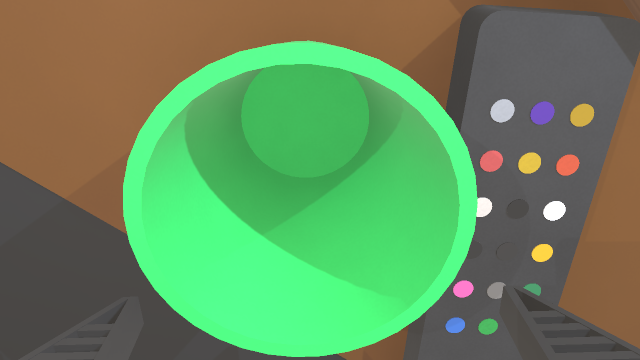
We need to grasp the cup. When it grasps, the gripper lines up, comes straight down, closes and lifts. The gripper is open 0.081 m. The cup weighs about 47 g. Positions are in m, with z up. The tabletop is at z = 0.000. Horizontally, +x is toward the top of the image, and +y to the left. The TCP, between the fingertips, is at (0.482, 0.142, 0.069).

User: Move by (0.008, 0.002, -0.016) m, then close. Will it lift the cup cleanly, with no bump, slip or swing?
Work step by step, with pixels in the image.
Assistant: Open fingertips: (147, 244) and (475, 234)
Their height above the table: 0.053 m
Way in: clear.
The fingers overlap it by 0.020 m from their tips.
Width at the pads: 0.064 m
Once gripped, the pads press on it about 20° from head-on.
Weight: about 47 g
Center of mass: (304, 152), 0.016 m horizontally from the middle of where it's gripped
The pads can hold that.
Answer: Yes.

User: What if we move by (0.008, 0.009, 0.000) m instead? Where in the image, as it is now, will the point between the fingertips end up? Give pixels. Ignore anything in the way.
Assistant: (278, 277)

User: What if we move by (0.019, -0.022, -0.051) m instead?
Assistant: (391, 146)

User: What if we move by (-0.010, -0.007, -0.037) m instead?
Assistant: (341, 251)
